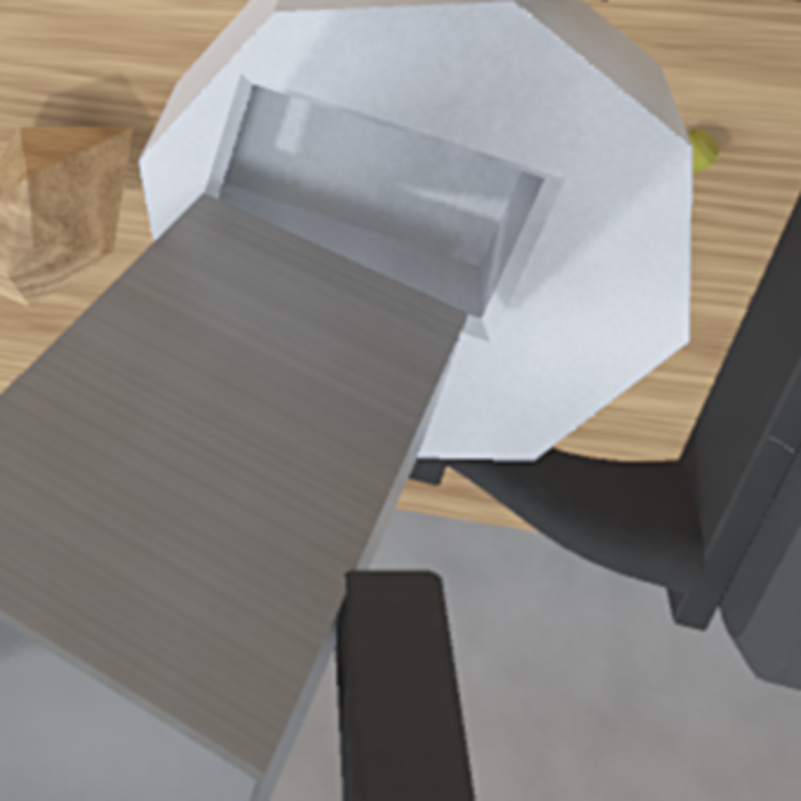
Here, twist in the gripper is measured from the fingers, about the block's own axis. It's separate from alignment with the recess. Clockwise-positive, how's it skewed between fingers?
+13°
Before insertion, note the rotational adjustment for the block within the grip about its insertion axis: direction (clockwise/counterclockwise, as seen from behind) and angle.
Counterclockwise, 13°
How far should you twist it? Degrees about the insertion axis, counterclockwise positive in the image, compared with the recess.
-3
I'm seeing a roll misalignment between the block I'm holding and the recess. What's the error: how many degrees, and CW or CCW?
3° CCW
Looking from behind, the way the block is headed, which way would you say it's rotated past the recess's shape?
Counterclockwise.
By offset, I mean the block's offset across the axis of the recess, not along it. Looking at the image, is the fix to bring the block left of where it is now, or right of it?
The fix is to bring it right.
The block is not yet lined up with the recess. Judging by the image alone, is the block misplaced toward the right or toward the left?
Toward the left
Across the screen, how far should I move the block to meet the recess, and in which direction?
6 mm to the right
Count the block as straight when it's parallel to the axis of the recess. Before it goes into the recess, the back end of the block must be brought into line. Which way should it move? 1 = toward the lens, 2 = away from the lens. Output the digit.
2
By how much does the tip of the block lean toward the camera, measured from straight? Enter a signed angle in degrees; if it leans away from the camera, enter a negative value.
-3°
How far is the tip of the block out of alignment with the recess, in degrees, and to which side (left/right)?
15 degrees, right
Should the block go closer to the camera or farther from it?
Closer
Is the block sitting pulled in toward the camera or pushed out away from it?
Pushed out away from the camera, 10 mm.
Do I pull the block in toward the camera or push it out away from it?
Pull it in toward the camera, 10 mm.
